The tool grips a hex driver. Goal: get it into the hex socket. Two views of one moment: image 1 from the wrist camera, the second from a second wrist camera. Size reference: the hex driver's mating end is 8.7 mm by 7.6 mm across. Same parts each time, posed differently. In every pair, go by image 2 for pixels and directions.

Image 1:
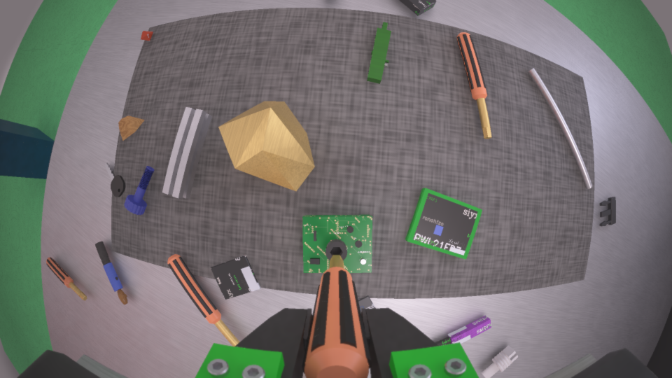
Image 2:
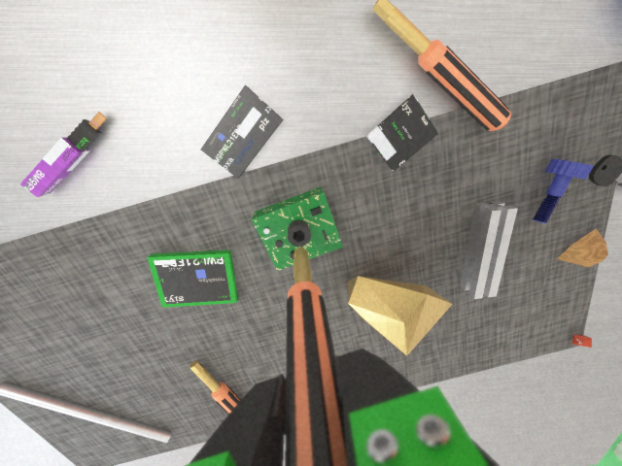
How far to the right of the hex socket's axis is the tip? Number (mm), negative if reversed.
0.0
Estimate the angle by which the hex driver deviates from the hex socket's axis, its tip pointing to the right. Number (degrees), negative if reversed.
0.0
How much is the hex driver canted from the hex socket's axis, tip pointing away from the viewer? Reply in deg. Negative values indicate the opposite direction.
0.0
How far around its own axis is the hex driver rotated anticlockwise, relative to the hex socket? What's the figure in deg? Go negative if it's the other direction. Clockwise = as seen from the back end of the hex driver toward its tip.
0.0
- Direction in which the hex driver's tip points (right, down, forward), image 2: [-0.08, -0.39, 0.92]
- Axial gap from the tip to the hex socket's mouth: 24.5 mm

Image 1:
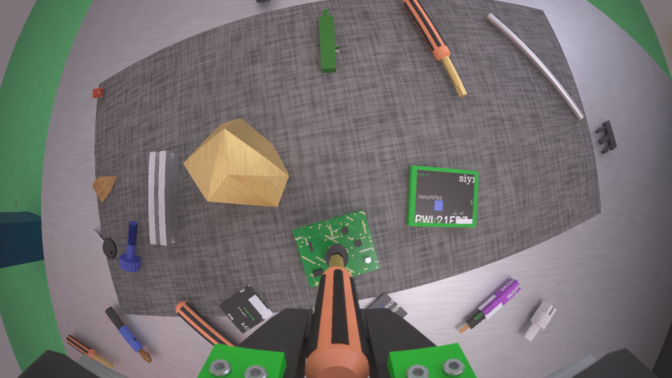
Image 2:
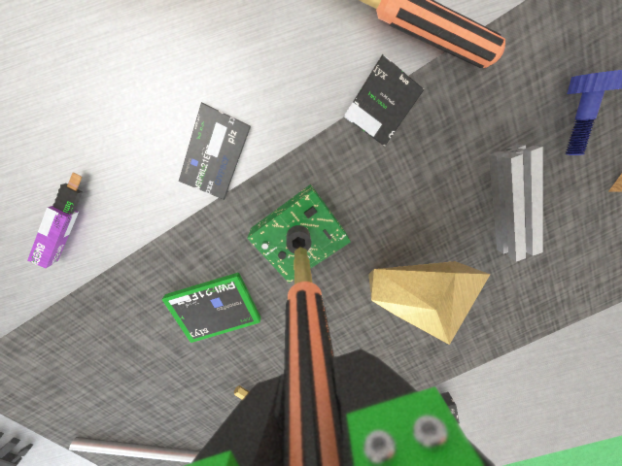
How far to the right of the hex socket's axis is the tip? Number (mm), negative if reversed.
0.8
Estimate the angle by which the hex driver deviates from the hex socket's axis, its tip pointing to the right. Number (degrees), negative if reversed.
0.1
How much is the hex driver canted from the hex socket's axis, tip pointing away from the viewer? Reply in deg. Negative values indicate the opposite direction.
0.2
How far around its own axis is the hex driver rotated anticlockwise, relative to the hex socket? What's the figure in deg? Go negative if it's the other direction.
0.8
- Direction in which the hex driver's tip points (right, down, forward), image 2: [-0.07, -0.39, 0.92]
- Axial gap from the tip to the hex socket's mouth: 10.8 mm

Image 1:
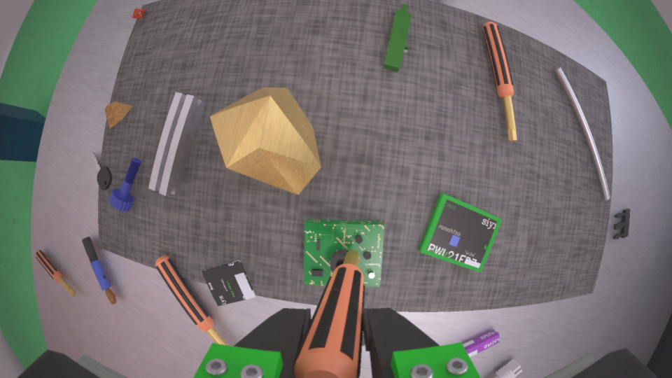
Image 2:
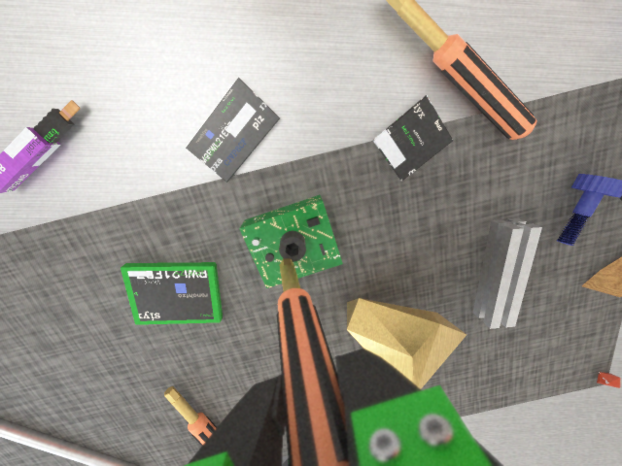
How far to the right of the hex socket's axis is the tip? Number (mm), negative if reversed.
-3.2
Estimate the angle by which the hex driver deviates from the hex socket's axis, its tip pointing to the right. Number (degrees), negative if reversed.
-6.4
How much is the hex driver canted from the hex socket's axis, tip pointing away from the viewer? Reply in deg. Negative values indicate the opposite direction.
2.3
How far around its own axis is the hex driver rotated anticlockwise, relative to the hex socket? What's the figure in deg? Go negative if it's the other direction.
-18.4
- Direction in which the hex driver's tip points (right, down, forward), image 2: [-0.17, -0.31, 0.94]
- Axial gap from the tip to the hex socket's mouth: 0.6 mm

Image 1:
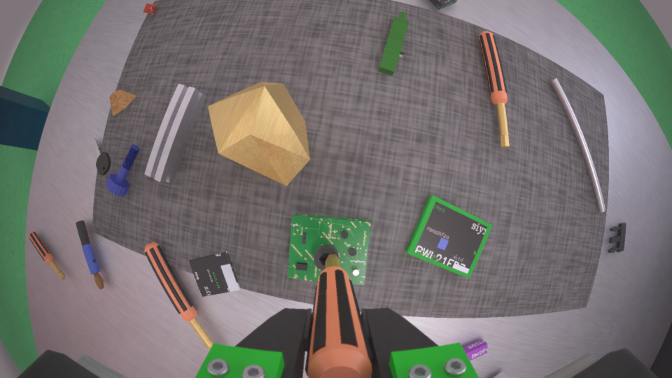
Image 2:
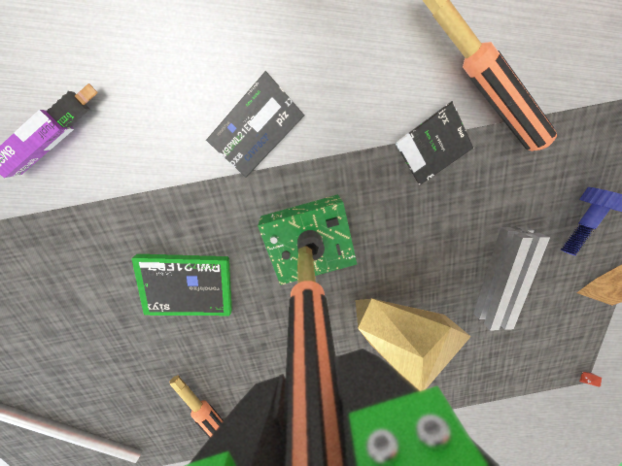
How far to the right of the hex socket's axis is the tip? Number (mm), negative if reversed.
-3.9
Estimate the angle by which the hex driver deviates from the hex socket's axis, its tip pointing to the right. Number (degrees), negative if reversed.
1.7
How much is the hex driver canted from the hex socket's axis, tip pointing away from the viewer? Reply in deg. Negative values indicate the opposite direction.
-0.2
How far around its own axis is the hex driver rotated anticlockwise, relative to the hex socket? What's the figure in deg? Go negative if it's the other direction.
8.8
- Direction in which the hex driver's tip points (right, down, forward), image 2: [-0.05, -0.40, 0.92]
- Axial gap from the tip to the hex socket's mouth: 0.3 mm

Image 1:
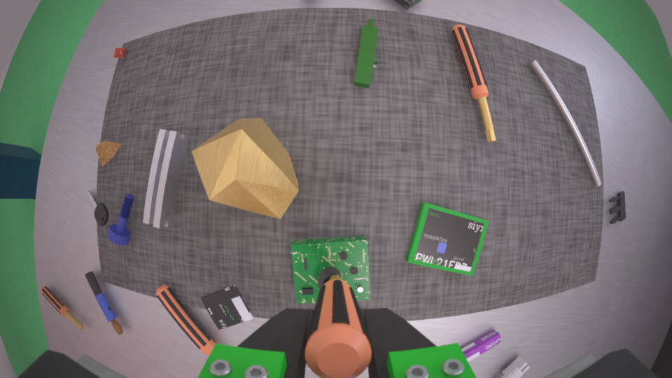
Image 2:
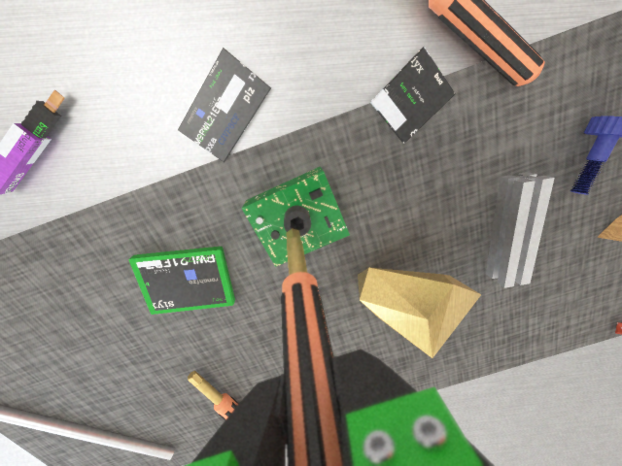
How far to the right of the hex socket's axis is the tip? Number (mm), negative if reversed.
-2.9
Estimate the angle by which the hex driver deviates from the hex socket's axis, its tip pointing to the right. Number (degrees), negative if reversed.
-2.6
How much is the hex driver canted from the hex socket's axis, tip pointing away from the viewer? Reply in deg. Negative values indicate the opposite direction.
-9.2
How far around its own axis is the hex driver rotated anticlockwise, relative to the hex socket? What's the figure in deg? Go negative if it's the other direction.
13.7
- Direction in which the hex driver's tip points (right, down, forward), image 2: [-0.13, -0.53, 0.84]
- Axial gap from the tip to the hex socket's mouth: 4.6 mm

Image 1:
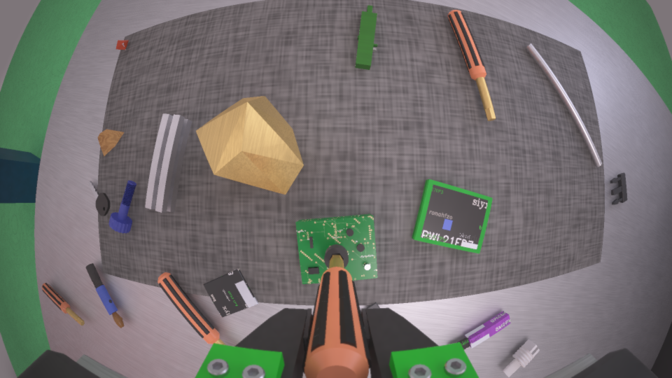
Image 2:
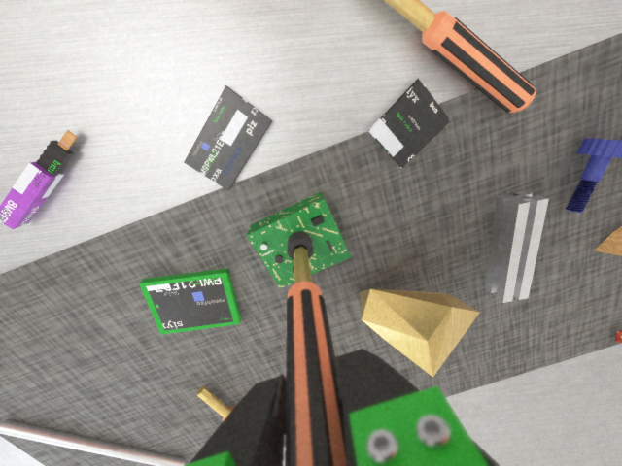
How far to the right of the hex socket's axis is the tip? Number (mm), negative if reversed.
0.0
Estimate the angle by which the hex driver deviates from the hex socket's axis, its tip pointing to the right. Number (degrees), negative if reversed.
0.0
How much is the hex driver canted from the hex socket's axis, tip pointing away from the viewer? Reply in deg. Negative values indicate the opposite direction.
0.0
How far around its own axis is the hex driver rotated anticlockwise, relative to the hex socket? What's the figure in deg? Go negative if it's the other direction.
-4.7
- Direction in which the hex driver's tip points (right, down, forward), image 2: [-0.08, -0.39, 0.92]
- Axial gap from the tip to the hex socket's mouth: 2.9 mm
